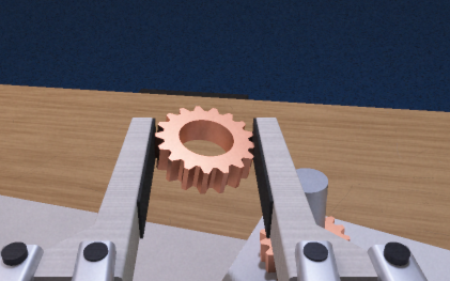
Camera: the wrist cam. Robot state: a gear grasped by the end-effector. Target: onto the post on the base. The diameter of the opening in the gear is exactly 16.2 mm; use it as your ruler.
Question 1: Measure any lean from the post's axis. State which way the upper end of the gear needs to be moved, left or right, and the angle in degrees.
Left, 13 degrees

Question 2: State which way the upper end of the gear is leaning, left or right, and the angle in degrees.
Right, 13 degrees

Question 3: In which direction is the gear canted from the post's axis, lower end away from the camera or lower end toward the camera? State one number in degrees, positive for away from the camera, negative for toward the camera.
8

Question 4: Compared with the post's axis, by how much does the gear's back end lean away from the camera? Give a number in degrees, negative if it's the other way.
-8
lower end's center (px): (202, 157)
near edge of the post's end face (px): (309, 192)
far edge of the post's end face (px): (305, 168)
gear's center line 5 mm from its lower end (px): (204, 145)
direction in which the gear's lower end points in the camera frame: [-0.14, 0.77, 0.62]
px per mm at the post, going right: 3.3
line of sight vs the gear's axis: 48°
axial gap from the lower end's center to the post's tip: 9.9 mm
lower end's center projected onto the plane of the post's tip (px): (204, 183)
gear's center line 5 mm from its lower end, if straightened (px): (201, 143)
